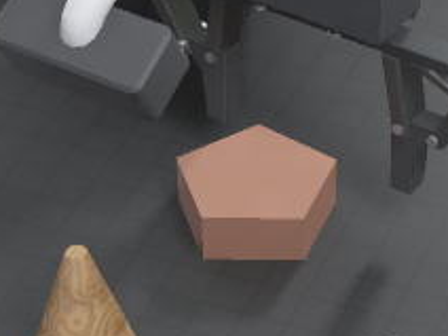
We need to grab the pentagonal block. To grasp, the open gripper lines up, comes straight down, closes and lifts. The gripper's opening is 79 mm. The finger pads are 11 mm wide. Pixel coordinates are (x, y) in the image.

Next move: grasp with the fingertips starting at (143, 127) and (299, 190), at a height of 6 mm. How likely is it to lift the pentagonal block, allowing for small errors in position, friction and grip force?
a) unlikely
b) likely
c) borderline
a
